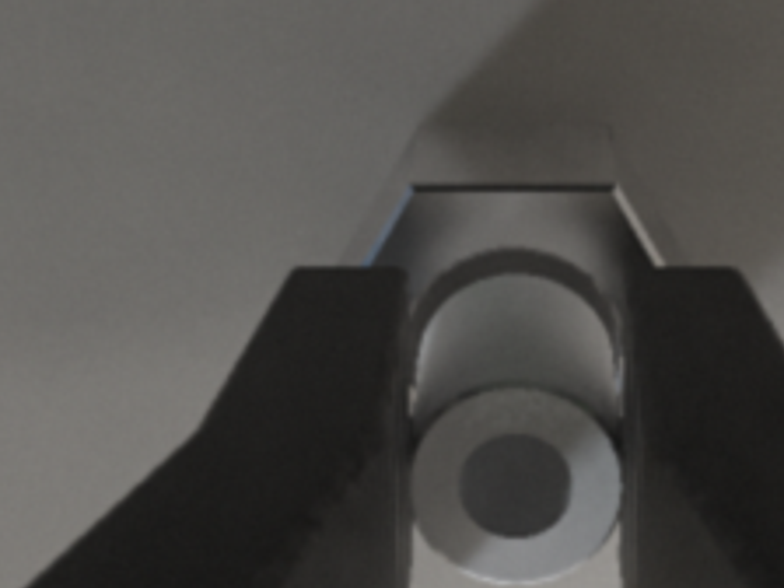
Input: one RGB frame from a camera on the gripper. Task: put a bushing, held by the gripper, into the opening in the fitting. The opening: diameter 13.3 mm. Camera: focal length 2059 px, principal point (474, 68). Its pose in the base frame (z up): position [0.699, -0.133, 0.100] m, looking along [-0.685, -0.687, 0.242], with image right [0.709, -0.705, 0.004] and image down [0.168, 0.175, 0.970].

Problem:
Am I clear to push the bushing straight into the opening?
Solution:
Yes. It's lined up and straight, so push it straight in.

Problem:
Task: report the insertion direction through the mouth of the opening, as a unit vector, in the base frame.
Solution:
[-0.69, -0.72, 0.00]

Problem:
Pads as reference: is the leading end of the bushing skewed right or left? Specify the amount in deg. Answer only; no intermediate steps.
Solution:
0.0°

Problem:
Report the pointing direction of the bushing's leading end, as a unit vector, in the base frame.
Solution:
[-0.69, -0.72, 0.01]

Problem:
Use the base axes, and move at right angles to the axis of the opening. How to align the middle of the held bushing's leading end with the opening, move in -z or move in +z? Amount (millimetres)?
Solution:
0.2 mm +z

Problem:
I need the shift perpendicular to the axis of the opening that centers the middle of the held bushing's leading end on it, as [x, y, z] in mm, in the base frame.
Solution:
[-0.1, 0.1, 0.2]

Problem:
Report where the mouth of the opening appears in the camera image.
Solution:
(512, 354)

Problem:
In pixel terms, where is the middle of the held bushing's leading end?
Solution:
(515, 366)

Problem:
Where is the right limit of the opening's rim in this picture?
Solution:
(620, 355)

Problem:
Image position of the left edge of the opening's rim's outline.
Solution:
(405, 353)

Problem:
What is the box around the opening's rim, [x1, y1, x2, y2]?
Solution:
[405, 253, 620, 453]

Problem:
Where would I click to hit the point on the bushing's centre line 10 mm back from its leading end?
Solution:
(515, 434)

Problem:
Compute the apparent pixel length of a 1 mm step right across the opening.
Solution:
16.3

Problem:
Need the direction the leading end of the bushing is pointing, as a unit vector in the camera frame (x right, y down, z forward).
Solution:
[0.02, -0.24, 0.97]

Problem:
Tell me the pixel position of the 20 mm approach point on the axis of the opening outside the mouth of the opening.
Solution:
(511, 499)

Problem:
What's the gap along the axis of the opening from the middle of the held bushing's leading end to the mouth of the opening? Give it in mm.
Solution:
2.3 mm

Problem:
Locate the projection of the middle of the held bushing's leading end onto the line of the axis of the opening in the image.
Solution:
(512, 369)

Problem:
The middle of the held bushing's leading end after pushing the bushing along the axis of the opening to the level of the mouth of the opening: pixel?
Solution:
(515, 352)

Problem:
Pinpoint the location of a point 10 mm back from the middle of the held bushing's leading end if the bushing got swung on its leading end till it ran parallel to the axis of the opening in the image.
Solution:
(515, 435)
